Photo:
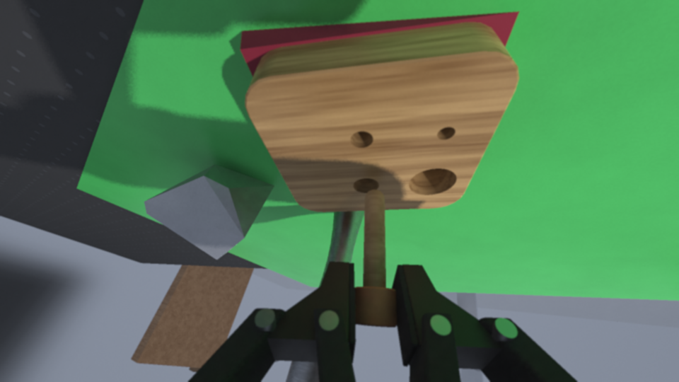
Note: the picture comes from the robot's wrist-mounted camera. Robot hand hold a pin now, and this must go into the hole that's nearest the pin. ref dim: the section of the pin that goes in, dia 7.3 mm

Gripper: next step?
Swing the pin's tail end 2° right and 8° to the near side, pivoting on its tip. Move the pin 3.2 mm left. Then slide it straight in.
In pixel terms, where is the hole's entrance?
[366, 185]
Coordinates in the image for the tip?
[374, 190]
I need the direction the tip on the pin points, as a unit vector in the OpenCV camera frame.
[0.07, -0.90, 0.44]
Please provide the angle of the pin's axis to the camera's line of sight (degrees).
64
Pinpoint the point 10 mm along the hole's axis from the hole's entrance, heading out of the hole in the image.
[366, 208]
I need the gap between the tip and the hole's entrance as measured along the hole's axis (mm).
2.2
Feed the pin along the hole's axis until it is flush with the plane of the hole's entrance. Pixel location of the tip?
[374, 185]
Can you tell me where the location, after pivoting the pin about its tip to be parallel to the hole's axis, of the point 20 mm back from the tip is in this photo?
[377, 241]
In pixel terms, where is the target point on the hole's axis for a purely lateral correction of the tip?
[366, 190]
